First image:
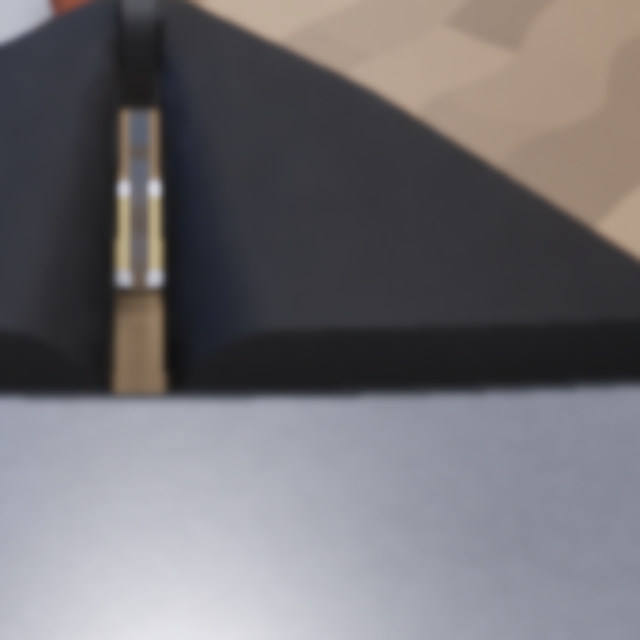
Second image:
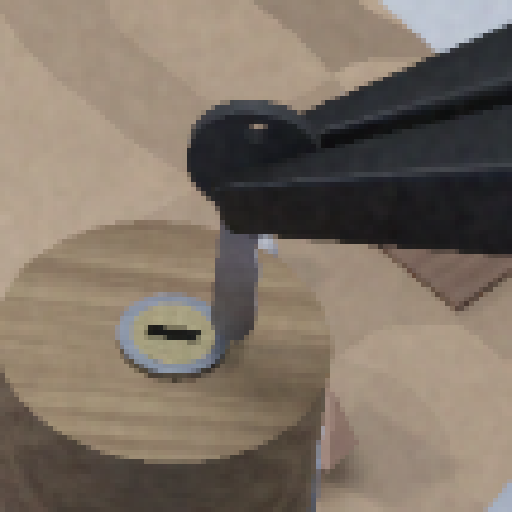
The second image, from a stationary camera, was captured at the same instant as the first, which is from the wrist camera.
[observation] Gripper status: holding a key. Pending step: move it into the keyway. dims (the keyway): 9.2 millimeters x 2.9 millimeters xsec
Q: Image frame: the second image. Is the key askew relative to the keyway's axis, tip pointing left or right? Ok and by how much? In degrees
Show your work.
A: Tip at (233, 335)
50 mm back along its center line: (258, 121)
If it were straight, that would be at (258, 121)
The difference has a component of 0.0 px right
At about 6.12 px/mm, that's 0.0 / 6.12 = 0.0 mm
Its rear end leans asin(0.0 / 50) = 0° that way
=> 0°
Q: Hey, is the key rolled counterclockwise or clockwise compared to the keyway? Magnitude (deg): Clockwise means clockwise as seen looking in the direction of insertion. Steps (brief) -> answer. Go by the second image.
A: Across its tip, its midline runs from (226, 335) to (241, 336)
Matched to the keyway, that would run from (226, 335) to (241, 336)
So it's rolled about 0°
=> 0°
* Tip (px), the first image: (139, 283)
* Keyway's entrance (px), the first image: (139, 232)
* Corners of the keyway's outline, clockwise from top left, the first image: (128, 207), (150, 207), (151, 257), (128, 257)
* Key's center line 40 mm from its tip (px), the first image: (139, 19)
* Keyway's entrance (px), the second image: (173, 333)
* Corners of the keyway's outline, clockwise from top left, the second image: (147, 324), (200, 330), (198, 342), (146, 336)
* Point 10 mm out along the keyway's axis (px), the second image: (177, 292)
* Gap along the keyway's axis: 1.1 mm
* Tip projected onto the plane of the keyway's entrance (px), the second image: (232, 340)
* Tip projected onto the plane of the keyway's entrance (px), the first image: (139, 290)
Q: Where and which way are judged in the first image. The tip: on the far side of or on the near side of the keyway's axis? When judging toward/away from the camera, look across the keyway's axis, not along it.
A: Near side
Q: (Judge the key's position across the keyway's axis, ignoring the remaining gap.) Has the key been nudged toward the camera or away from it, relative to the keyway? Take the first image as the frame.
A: Toward it
